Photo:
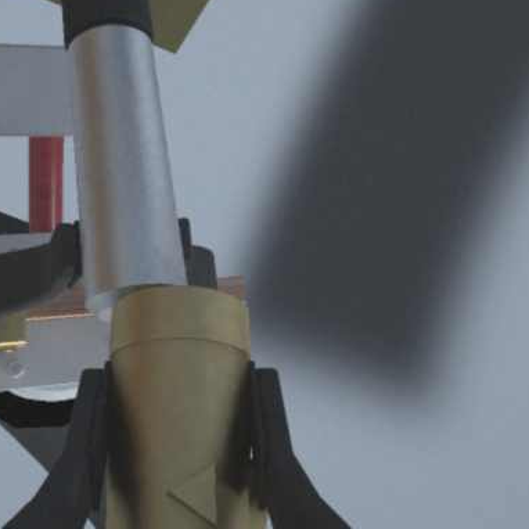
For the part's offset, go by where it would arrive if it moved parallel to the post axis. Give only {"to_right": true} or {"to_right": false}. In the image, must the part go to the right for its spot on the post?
{"to_right": false}
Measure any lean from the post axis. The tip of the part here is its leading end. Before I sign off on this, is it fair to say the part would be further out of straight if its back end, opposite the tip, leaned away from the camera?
No
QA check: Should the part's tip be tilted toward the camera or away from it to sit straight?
The tip should be tilted 7.7° toward the camera.
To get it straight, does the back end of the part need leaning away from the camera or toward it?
Away from the camera
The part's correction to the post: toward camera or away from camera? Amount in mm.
Away from camera, 4.2 mm.
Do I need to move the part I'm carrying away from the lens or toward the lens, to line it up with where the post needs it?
I need to move it away from the lens.
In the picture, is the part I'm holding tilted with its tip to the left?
No
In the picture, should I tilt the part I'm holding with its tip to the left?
Yes
